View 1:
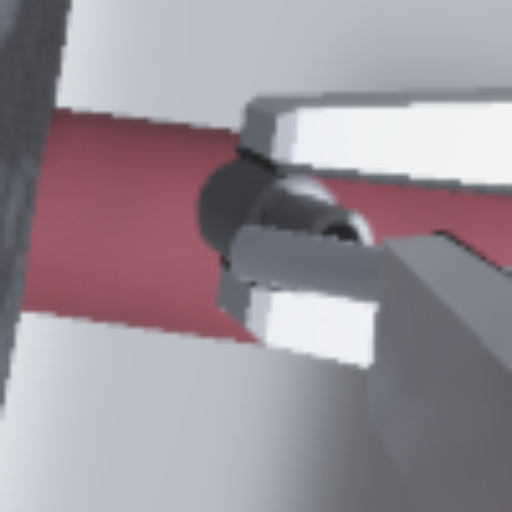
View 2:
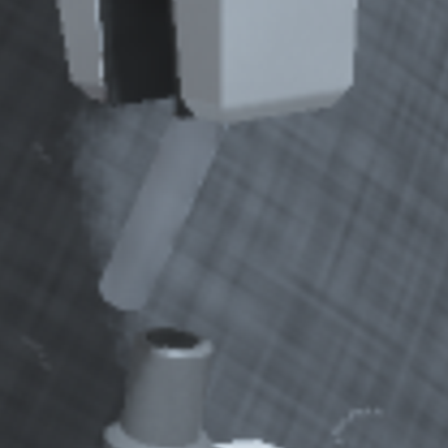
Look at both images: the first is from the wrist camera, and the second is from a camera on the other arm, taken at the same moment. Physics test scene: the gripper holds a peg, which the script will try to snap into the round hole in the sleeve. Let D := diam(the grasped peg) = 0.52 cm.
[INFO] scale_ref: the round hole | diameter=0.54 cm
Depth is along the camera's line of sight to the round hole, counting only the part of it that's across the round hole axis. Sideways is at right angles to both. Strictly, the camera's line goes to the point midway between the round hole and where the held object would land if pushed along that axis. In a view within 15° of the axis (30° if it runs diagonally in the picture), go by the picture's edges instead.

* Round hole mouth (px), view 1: (338, 249)
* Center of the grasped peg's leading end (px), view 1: (246, 252)
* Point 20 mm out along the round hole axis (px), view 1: (443, 293)
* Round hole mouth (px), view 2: (173, 339)
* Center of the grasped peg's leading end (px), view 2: (122, 292)
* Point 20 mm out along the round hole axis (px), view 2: (196, 129)
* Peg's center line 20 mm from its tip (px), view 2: (193, 136)
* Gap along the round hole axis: 1 mm
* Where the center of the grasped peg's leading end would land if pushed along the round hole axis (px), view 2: (121, 305)
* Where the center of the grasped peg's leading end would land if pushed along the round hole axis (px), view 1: (240, 249)
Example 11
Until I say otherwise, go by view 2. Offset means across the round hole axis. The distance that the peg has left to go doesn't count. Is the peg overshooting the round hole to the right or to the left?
left
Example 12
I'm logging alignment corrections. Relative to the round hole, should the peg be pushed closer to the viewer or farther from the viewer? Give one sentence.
It should be pushed closer to the viewer.
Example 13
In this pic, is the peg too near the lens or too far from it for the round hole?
Too far
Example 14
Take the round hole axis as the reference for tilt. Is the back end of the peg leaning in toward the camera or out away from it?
toward
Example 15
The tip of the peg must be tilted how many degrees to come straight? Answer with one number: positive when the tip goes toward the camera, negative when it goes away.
+22°
